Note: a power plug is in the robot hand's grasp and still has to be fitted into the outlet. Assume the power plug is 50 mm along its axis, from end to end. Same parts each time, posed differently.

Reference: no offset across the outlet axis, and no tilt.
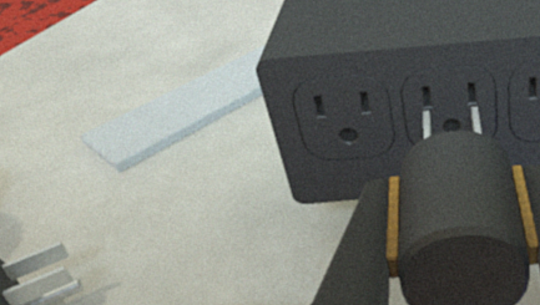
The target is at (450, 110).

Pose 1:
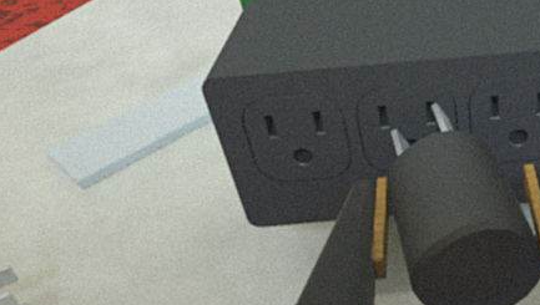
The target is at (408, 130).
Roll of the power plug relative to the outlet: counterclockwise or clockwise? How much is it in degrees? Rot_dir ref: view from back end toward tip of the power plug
26° counterclockwise
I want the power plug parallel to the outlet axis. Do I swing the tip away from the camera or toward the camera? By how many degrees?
1° toward
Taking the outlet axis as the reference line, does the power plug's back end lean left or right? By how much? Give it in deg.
11° right
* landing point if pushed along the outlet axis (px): (429, 130)

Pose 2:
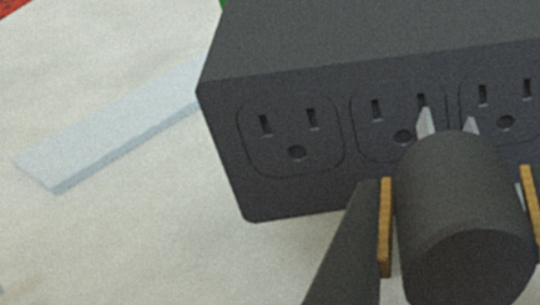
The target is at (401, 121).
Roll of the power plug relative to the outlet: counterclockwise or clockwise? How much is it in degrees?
24° clockwise
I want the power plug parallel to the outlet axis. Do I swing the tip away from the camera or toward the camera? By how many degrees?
3° toward
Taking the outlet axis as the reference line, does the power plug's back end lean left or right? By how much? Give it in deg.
1° right
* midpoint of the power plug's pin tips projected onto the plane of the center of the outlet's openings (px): (434, 116)

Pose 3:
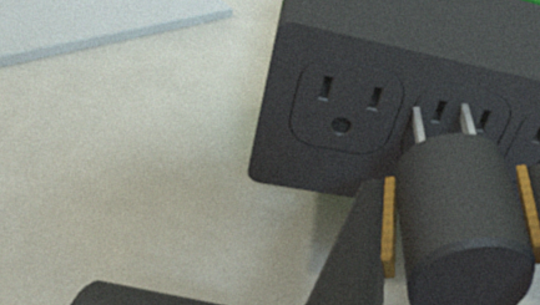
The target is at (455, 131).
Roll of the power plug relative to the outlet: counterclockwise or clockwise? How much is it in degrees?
17° counterclockwise
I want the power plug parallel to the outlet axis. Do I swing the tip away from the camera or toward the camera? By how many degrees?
3° away
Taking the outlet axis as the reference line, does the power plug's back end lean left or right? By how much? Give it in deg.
3° right
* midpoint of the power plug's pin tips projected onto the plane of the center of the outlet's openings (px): (439, 126)

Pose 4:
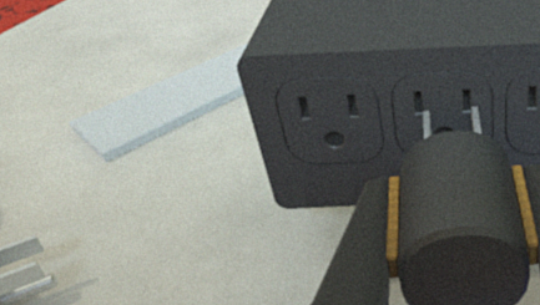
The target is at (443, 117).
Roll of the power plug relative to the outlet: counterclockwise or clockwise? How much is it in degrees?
1° counterclockwise
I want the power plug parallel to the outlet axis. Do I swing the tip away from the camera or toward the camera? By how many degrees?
1° toward
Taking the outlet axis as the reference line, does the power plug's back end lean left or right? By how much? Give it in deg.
2° right
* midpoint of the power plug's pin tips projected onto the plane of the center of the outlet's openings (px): (452, 131)

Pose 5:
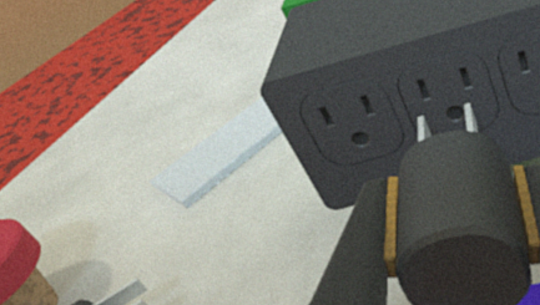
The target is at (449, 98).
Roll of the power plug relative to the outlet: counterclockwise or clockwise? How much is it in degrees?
0°
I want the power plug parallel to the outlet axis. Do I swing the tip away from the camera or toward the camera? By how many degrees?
0°
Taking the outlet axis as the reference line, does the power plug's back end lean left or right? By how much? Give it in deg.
0°
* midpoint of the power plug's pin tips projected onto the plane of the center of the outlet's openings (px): (449, 98)

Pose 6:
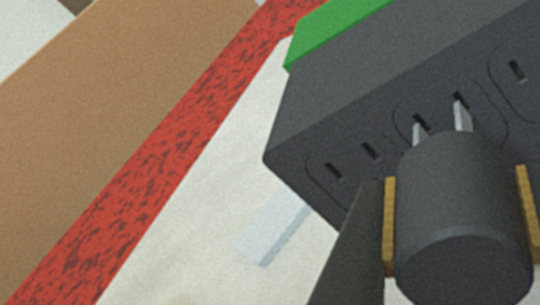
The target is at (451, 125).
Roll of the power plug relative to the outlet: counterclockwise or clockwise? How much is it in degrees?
0°
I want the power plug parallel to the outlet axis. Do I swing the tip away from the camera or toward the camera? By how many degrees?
0°
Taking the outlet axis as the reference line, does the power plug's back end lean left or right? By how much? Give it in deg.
0°
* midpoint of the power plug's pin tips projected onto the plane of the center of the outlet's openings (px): (451, 125)

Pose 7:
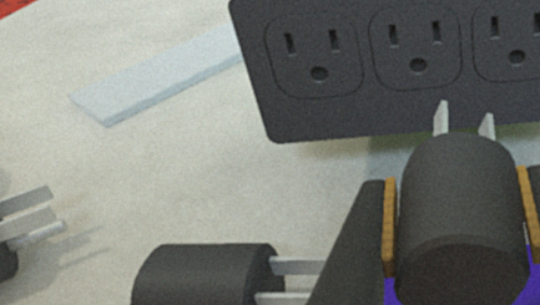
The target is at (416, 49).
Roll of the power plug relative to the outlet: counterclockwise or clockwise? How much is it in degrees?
24° clockwise
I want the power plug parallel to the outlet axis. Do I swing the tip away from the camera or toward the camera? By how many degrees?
3° away
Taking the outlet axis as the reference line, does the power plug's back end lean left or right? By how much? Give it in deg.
2° left
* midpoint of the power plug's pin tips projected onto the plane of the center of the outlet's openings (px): (451, 74)
